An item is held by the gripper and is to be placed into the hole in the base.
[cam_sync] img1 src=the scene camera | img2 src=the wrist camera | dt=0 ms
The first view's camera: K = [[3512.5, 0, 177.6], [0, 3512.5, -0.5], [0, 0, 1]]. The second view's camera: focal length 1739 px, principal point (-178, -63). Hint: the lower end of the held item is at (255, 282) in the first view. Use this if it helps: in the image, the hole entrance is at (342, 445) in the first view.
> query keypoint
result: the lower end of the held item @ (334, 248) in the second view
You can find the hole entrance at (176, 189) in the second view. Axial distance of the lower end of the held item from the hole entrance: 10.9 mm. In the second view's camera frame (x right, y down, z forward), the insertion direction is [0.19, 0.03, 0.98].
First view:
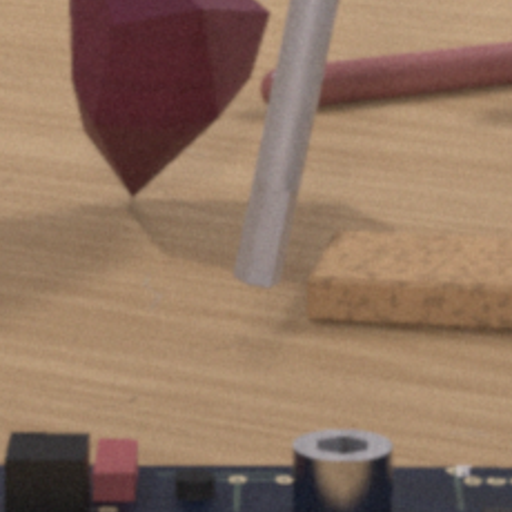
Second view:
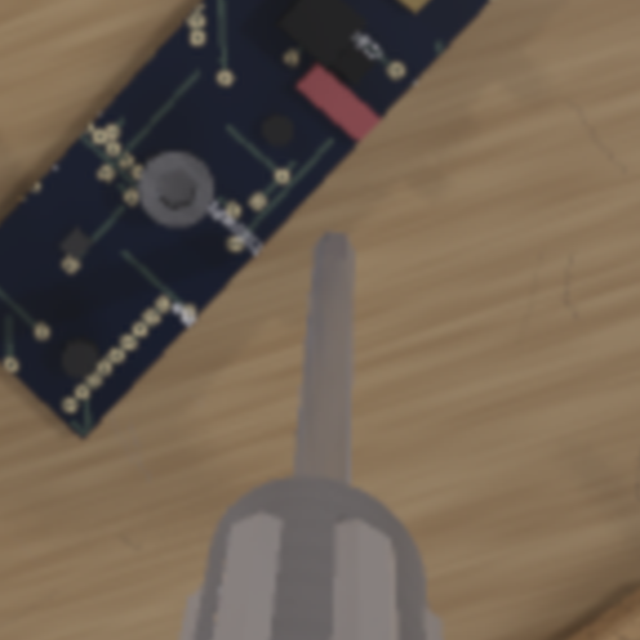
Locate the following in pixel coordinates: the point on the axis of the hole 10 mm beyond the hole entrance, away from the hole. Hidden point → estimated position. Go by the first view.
(343, 342)
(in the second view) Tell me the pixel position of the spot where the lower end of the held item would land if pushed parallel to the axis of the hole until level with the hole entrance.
(325, 235)
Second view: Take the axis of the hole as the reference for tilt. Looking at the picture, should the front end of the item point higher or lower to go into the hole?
lower
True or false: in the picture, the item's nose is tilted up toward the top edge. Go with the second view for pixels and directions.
True
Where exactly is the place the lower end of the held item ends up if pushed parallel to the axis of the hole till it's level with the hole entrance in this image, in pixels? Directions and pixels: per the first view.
(255, 389)
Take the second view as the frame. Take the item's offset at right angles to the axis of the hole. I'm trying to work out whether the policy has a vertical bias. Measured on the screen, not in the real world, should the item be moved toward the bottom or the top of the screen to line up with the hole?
Top
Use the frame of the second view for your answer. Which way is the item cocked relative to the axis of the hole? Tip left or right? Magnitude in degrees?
Right, 6.6°
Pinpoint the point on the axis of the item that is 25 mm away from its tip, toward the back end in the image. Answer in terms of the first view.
(307, 36)
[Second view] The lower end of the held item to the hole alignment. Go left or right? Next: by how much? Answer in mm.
Left, 18.3 mm
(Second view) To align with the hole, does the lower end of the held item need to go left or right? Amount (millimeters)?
Left, 18.3 mm
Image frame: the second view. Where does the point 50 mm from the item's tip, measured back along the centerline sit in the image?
(324, 415)
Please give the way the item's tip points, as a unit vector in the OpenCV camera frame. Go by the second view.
[0.30, -0.14, 0.95]
